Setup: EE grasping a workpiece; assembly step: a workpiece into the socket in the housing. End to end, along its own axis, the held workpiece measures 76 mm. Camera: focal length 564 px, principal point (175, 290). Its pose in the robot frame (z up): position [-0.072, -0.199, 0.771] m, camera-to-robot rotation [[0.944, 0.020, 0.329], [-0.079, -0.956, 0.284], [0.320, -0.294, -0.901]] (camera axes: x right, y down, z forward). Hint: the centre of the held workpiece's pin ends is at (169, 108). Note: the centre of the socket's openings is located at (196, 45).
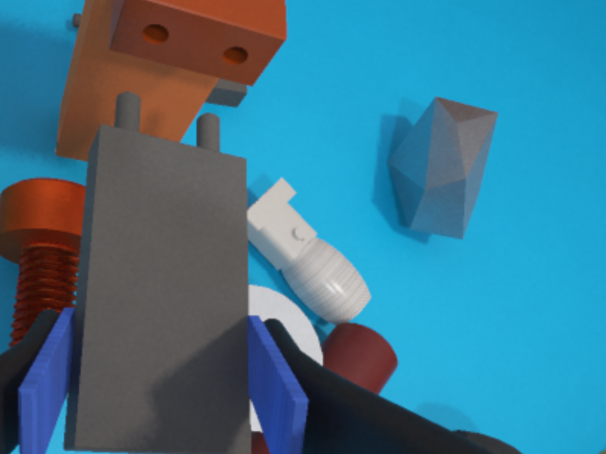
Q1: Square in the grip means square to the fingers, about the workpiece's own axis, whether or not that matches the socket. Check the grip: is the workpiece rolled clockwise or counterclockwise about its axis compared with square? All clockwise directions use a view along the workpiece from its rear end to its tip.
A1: Clockwise
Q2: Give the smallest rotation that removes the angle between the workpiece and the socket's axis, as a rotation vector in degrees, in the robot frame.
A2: [0, 0, 0]
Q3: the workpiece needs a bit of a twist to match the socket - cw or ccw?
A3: ccw
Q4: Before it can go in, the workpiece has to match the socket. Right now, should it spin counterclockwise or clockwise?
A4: counterclockwise
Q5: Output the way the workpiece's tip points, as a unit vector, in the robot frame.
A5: [0.11, 0.99, 0.00]
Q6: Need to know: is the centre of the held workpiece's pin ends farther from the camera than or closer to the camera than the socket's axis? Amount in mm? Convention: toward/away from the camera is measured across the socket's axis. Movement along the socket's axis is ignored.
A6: Farther, 5 mm
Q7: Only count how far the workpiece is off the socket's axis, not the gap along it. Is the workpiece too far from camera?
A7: Yes
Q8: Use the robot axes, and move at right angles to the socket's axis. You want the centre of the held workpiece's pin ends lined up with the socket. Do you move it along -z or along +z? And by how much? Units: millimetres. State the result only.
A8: +z, 6 mm
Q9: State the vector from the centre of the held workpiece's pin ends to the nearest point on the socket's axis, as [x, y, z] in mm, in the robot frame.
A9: [3.9, -0.4, 6.4]
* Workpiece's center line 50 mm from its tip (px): (162, 319)
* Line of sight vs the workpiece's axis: 54°
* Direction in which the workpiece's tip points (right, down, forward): [0.03, -0.95, 0.32]
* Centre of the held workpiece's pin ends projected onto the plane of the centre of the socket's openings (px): (171, 59)
